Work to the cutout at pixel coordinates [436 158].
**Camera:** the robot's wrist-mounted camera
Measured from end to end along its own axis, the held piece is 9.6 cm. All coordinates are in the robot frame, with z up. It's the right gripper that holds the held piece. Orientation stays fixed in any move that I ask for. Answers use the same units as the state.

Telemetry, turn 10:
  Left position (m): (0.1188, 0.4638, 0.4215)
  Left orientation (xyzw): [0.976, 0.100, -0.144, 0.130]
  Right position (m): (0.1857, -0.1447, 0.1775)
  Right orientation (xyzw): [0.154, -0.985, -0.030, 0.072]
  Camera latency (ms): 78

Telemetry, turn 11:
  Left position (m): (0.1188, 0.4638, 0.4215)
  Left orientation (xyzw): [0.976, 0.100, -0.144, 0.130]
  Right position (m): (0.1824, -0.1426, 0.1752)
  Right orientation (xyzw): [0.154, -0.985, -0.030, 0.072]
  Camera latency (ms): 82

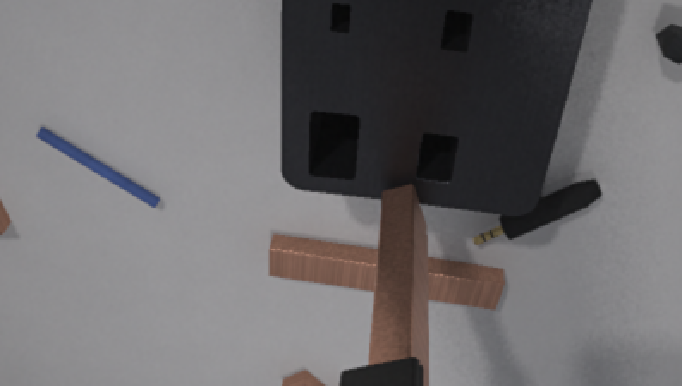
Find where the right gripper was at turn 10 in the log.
(0.1857, -0.1447, 0.1775)

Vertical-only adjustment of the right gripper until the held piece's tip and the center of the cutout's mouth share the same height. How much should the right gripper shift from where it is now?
(0.0000, 0.0000, -0.0037)

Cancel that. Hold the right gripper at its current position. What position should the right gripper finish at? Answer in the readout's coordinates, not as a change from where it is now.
(0.1824, -0.1426, 0.1752)

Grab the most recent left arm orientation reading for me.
[0.976, 0.100, -0.144, 0.130]
